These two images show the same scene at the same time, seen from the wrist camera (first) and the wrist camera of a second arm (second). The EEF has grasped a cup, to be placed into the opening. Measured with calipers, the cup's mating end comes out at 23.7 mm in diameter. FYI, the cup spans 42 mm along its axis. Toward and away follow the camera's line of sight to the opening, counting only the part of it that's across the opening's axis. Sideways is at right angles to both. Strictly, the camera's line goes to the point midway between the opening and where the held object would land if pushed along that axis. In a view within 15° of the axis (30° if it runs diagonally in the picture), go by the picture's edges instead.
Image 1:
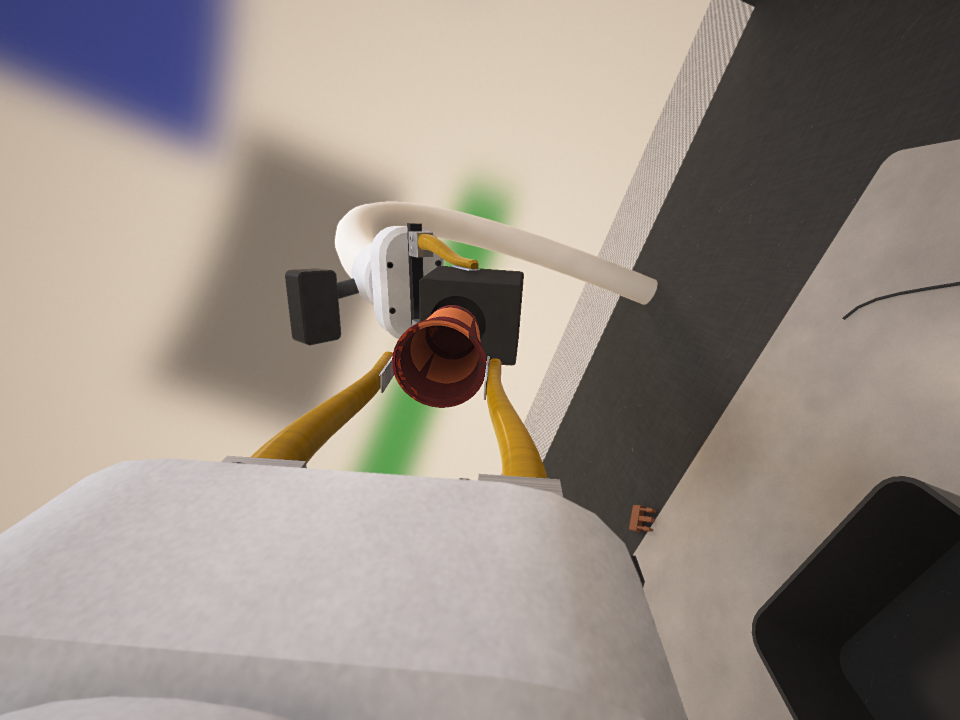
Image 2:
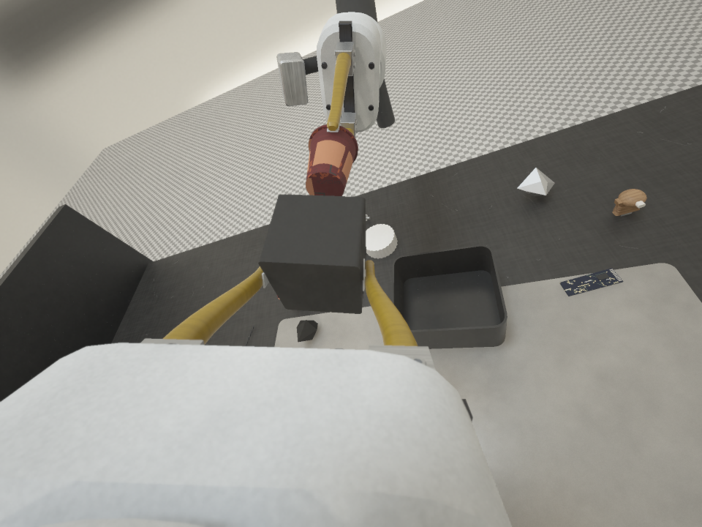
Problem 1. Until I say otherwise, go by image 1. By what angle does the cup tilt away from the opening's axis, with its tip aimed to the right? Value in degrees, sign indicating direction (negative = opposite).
-3

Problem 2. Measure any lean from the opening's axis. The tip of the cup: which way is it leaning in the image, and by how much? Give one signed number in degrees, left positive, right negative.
3°

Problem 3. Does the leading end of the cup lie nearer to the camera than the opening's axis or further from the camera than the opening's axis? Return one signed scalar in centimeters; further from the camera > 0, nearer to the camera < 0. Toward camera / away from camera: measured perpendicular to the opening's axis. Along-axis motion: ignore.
-0.63

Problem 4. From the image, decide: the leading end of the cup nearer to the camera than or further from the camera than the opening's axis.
nearer
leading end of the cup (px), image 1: (453, 330)
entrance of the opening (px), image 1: (457, 323)
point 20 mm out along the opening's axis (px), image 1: (450, 335)
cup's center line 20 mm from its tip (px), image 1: (447, 345)
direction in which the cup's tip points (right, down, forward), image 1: [0.05, -0.37, 0.93]
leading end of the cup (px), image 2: (324, 188)
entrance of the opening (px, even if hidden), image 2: (327, 221)
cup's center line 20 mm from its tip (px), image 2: (329, 167)
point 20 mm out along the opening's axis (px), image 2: (331, 194)
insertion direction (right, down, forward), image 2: [-0.08, 0.85, -0.53]
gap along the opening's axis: 2.80 cm
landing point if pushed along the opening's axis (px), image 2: (318, 224)
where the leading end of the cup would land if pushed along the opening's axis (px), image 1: (463, 313)

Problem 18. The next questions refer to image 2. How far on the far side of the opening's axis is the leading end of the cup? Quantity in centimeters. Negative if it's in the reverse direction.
0.41
